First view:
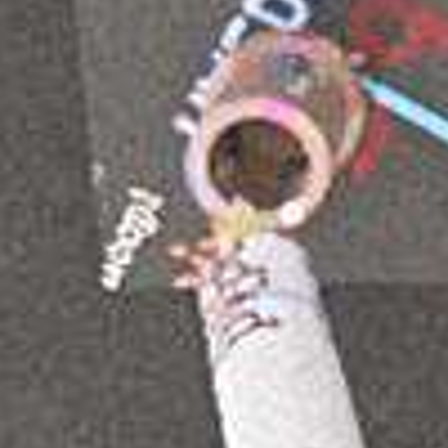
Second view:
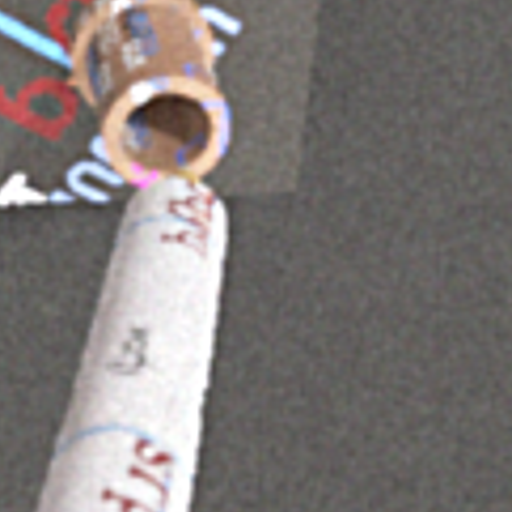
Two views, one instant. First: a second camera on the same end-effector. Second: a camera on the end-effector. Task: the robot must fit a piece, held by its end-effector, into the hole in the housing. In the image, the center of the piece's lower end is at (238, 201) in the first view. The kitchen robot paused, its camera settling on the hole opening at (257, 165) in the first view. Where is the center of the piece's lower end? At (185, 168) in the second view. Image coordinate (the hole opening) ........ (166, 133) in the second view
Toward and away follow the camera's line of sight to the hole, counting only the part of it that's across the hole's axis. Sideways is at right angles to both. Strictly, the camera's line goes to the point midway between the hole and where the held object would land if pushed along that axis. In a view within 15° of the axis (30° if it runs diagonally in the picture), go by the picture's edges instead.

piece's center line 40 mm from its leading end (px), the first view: (283, 397)
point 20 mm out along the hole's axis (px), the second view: (191, 213)
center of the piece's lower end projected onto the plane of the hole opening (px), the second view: (172, 127)
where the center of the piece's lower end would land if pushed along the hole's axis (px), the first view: (251, 172)
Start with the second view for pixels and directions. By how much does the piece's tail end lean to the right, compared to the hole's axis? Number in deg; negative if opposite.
-11
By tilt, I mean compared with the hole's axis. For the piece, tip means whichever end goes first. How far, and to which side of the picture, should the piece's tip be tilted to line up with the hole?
11° to the left
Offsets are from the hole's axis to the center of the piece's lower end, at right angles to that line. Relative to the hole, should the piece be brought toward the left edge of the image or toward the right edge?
It should be brought toward the left edge.
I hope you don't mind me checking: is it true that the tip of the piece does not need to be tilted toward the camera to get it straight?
No
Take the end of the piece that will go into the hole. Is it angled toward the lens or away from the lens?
Away from the lens
